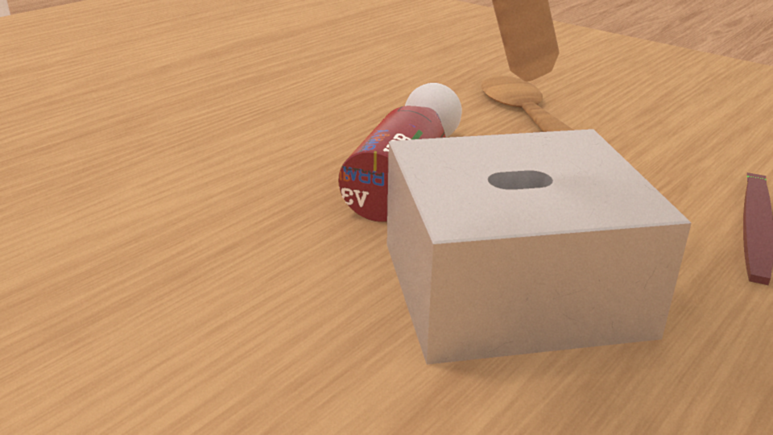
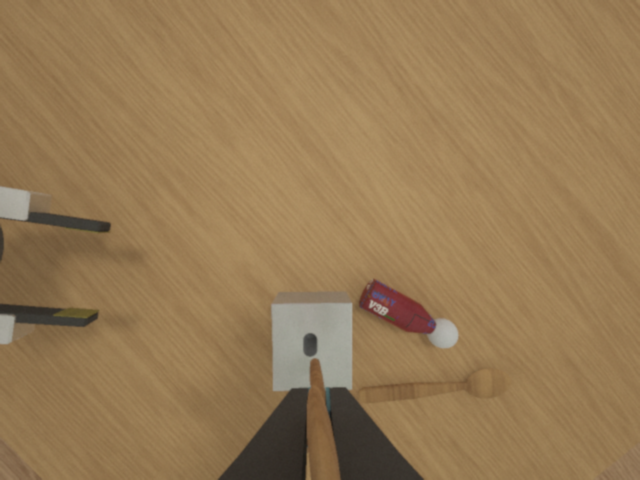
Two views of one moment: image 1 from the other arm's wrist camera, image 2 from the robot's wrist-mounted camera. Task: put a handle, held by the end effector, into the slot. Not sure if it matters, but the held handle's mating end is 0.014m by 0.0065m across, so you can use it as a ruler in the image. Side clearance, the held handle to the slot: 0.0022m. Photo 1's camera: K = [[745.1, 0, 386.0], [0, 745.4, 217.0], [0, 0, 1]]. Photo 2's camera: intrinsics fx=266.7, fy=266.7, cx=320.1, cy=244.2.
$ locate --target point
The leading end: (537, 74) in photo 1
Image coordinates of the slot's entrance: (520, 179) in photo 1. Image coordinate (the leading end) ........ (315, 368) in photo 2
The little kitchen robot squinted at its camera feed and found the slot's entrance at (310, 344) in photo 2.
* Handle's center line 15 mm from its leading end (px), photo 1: (525, 21)
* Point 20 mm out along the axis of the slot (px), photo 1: (528, 112)
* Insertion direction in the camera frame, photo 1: [-0.02, 0.87, 0.50]
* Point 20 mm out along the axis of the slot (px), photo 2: (309, 357)
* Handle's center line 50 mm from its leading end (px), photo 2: (317, 386)
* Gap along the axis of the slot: 28.8 mm
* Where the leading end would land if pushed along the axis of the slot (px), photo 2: (315, 348)
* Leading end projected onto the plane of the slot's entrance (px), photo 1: (525, 172)
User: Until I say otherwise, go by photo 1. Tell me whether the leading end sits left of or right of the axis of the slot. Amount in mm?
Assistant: Right, 1.3 mm
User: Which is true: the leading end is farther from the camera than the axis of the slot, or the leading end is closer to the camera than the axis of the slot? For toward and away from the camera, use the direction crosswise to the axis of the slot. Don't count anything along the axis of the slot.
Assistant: Farther
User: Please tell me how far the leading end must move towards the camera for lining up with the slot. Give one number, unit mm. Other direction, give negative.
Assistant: 5.1
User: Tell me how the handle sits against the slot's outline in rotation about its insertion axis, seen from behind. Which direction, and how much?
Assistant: Counterclockwise, 9 degrees
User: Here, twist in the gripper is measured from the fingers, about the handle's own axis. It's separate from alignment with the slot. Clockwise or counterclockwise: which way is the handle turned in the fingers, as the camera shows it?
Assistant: counterclockwise
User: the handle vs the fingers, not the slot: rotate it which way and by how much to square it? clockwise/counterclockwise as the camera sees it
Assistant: clockwise, 9°
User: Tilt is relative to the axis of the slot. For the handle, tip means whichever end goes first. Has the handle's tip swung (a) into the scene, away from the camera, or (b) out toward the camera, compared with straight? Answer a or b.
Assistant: a
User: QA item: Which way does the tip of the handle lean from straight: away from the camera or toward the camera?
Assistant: The tip leans 7° away from the camera.
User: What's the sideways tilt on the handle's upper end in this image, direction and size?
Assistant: Left, 18°
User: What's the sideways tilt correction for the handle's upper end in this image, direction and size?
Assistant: Right, 18°
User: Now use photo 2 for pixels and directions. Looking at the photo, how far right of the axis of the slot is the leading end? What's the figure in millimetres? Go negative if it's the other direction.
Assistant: 4.3
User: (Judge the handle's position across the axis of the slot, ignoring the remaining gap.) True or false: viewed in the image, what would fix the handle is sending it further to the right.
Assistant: False
